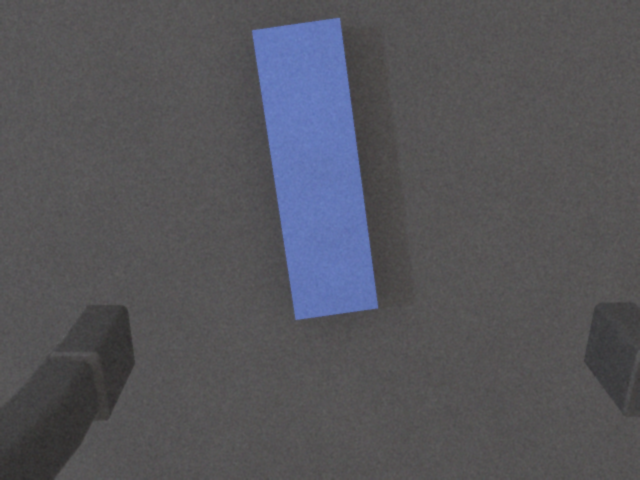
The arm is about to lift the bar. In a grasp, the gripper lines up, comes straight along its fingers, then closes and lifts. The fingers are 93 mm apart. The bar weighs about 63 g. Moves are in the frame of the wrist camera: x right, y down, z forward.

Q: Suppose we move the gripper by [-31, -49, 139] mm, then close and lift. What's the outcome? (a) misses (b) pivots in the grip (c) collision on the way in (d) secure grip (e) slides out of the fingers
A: d

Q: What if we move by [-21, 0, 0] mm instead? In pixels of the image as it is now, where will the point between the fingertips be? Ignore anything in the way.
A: [258, 334]

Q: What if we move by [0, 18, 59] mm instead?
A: [347, 364]

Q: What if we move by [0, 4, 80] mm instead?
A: [345, 310]

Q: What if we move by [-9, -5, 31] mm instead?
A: [316, 295]

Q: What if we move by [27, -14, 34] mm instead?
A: [457, 258]
